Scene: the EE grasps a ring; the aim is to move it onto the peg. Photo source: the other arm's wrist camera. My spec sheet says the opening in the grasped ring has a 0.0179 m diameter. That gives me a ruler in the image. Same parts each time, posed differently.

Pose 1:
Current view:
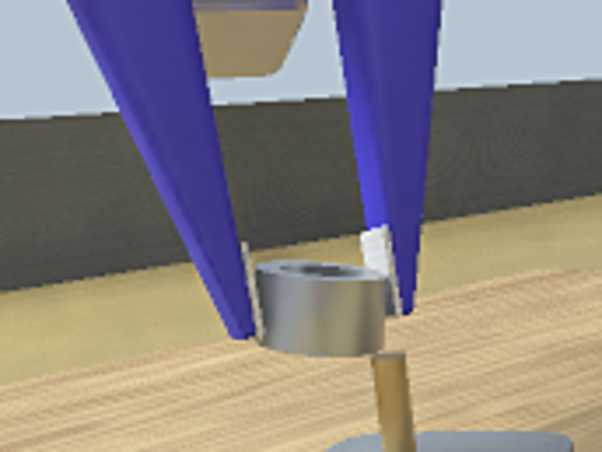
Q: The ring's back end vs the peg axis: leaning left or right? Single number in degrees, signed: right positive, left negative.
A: +10
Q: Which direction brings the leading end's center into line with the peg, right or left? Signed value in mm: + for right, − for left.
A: +14
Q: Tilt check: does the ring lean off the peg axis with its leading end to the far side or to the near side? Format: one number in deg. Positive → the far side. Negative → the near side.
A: 0
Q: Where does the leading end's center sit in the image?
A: (319, 344)
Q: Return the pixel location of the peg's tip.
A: (388, 355)
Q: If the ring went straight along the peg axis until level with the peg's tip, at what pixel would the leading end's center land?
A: (322, 364)
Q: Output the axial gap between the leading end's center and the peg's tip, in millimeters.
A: 4 mm

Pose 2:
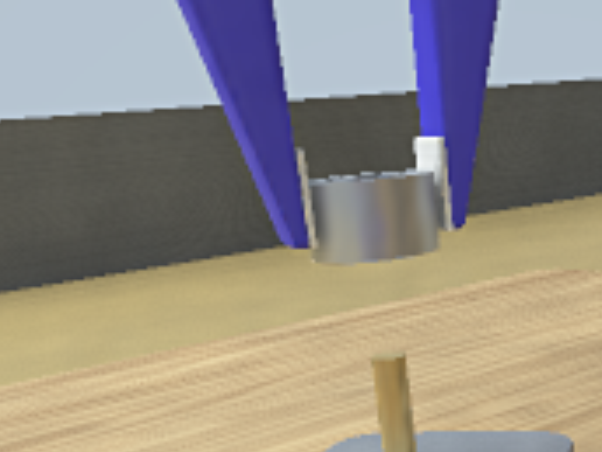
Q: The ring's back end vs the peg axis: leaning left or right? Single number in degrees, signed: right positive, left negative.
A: 0
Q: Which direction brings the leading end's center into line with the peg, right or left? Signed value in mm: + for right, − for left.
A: 0
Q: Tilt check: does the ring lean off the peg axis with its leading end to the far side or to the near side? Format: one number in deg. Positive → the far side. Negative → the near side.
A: 0
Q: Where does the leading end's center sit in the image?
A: (376, 254)
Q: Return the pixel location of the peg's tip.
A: (388, 355)
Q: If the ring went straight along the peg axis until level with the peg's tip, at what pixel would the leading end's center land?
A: (388, 355)
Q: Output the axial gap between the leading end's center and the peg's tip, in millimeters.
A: 22 mm

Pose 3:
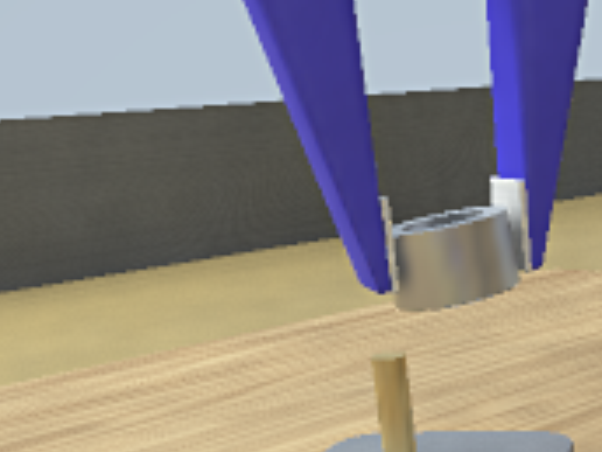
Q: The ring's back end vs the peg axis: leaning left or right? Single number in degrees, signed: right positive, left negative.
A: -7
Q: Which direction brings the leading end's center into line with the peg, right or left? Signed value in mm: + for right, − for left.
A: -17
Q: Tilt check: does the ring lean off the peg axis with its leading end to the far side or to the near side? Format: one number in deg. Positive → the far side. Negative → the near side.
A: +1
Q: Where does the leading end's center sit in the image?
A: (458, 293)
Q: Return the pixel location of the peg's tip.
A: (388, 355)
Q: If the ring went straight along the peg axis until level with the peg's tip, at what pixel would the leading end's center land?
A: (463, 348)
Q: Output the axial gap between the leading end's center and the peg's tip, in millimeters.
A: 12 mm

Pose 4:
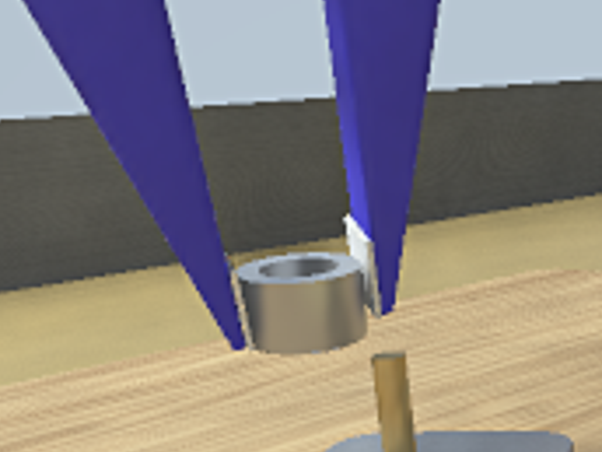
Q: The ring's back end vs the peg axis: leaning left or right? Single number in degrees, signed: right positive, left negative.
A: +2
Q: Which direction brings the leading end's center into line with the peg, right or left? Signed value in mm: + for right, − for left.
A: +17
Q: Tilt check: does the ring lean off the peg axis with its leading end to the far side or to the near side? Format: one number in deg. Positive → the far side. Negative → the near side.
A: +6
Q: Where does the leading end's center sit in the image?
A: (307, 336)
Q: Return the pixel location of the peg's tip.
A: (388, 355)
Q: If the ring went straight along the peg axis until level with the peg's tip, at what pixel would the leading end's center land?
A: (310, 352)
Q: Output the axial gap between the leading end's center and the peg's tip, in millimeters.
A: 4 mm

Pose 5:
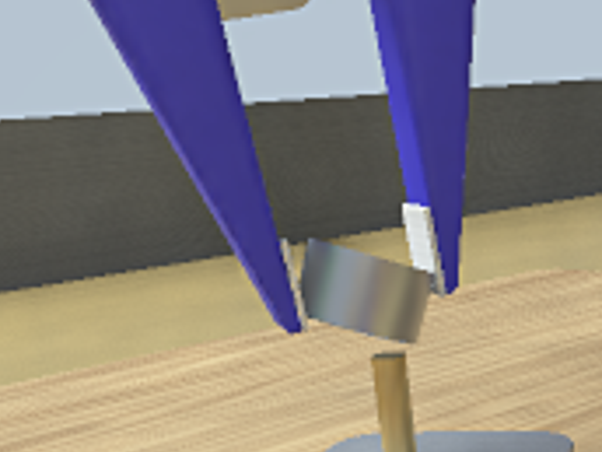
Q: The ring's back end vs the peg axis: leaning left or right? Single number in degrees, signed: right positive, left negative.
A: +21
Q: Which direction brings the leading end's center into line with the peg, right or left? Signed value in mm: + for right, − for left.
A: +6
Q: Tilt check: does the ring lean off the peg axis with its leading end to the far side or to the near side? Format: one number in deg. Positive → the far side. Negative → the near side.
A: -6
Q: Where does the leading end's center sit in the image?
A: (355, 327)
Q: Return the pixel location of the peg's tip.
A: (388, 355)
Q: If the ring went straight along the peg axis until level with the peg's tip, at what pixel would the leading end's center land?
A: (359, 358)
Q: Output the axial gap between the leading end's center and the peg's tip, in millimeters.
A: 7 mm

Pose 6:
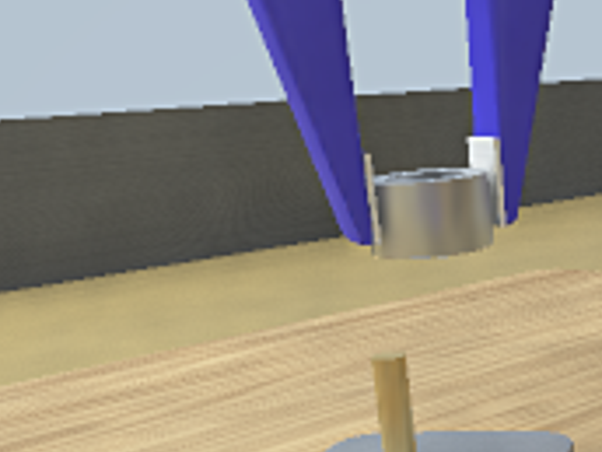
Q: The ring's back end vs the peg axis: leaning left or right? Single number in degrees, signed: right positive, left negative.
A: 0
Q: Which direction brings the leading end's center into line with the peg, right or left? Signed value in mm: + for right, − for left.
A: -13
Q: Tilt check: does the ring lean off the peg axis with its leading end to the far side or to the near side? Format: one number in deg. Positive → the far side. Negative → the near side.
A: +2
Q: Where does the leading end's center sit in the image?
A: (433, 248)
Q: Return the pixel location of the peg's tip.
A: (388, 355)
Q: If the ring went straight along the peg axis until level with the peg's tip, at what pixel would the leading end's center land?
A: (442, 337)
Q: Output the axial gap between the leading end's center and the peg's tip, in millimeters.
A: 20 mm

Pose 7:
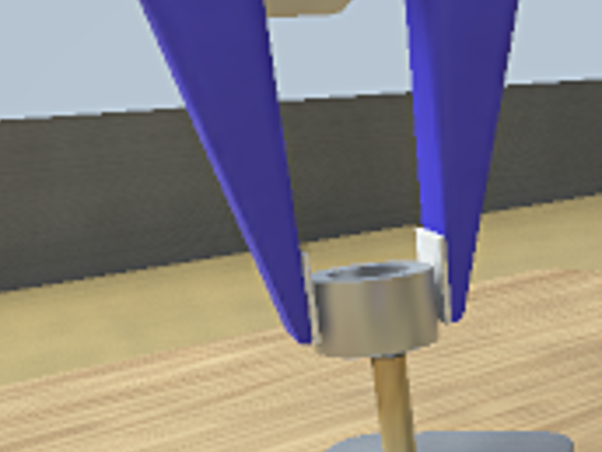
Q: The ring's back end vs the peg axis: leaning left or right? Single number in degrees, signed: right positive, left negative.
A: 0
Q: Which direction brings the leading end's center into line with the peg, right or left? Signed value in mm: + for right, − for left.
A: +2
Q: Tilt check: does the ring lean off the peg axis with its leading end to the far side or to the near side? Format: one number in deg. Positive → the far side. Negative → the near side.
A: 0
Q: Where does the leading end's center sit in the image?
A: (377, 343)
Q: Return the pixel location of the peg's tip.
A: (388, 355)
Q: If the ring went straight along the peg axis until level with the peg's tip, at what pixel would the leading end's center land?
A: (378, 355)
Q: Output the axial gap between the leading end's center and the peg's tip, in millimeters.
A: 3 mm

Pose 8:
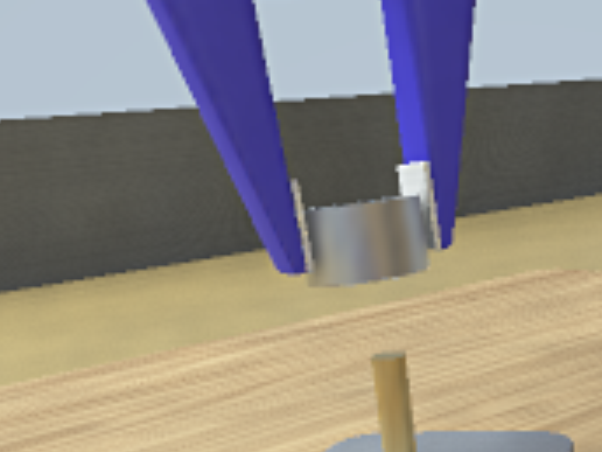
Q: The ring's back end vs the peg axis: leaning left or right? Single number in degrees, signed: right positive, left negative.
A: -3
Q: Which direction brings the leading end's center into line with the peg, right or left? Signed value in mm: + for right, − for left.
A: +2
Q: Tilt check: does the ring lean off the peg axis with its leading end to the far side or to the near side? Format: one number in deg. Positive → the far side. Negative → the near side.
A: -3
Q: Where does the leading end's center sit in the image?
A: (368, 276)
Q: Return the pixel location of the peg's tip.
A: (388, 355)
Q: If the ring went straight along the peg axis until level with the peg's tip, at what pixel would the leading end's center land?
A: (377, 349)
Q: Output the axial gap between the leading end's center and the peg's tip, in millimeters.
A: 16 mm
